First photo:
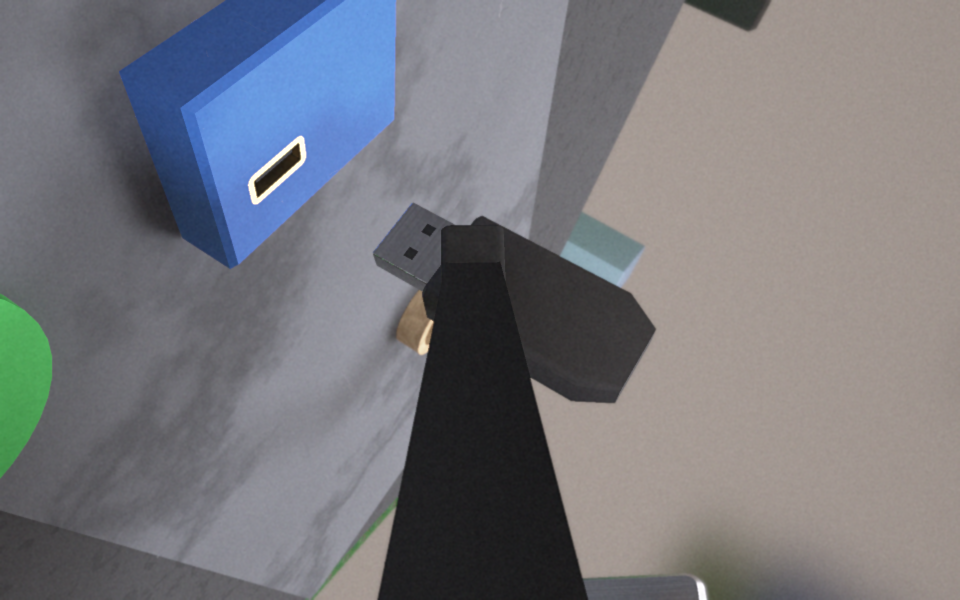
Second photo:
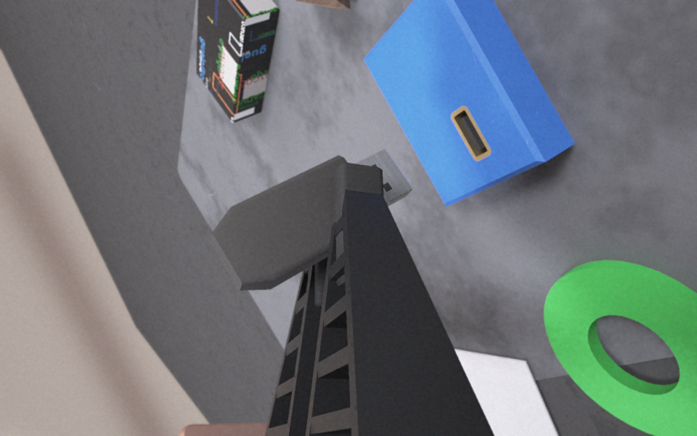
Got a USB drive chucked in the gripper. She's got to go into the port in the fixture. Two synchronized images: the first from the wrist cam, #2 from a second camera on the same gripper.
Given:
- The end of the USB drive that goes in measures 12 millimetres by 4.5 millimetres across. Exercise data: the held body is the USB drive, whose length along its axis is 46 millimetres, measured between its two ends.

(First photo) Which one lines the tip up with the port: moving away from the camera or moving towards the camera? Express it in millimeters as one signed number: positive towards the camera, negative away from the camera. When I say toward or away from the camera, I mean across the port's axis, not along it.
-1.0
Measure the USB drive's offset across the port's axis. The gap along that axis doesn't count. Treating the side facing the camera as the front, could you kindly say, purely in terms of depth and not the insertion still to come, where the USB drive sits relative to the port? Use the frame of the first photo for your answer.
In front of it
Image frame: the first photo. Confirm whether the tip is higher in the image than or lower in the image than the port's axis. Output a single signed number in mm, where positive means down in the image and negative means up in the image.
-0.8
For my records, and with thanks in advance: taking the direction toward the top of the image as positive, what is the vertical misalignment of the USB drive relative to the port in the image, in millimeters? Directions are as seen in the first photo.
+0.8 mm
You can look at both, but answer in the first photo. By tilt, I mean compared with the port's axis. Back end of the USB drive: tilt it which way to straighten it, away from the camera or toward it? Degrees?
Away from the camera, 2.8°
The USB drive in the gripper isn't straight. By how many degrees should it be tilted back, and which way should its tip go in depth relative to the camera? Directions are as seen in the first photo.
2.8°, tip toward the camera
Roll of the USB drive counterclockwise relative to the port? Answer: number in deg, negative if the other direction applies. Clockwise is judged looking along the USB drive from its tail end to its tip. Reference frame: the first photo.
10.2
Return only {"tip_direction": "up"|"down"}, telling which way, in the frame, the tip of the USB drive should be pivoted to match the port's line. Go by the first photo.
{"tip_direction": "up"}
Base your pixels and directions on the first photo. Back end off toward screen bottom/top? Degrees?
Toward screen top, 1.7°
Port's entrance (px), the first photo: [278, 169]
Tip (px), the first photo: [394, 233]
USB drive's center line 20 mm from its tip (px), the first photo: [492, 287]
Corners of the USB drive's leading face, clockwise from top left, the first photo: [412, 201], [415, 215], [375, 265], [371, 252]
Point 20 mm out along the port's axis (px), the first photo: [366, 222]
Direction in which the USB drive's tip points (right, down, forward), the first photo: [-0.84, -0.47, 0.28]
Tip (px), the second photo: [395, 172]
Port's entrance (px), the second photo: [470, 133]
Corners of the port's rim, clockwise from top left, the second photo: [453, 117], [464, 109], [488, 151], [476, 157]
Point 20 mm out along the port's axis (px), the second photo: [416, 162]
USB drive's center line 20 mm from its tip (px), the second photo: [328, 207]
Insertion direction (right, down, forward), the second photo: [0.78, -0.42, 0.47]
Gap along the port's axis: 25.8 mm
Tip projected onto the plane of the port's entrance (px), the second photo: [467, 135]
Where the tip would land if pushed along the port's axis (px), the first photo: [277, 164]
